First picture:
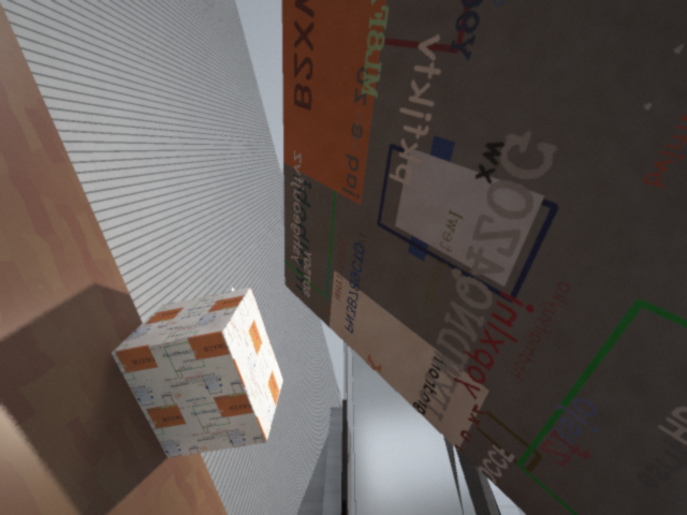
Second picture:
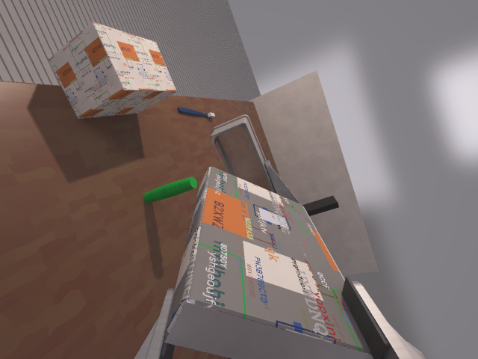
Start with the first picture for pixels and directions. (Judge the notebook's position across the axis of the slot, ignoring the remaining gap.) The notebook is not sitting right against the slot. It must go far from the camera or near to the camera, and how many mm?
Far from the camera, by 6.6 mm.
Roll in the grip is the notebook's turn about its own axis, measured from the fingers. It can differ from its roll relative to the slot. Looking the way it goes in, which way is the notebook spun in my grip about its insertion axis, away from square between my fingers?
Clockwise
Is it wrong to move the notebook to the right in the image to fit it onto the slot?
Yes
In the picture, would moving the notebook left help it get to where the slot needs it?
Yes
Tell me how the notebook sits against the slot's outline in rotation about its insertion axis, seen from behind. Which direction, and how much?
Counterclockwise, 41 degrees
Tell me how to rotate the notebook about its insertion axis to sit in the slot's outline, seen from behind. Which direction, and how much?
Clockwise, 41 degrees
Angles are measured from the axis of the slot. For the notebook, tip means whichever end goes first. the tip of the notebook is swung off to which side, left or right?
left
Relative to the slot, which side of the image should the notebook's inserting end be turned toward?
Right
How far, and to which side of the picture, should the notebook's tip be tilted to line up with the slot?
6° to the right
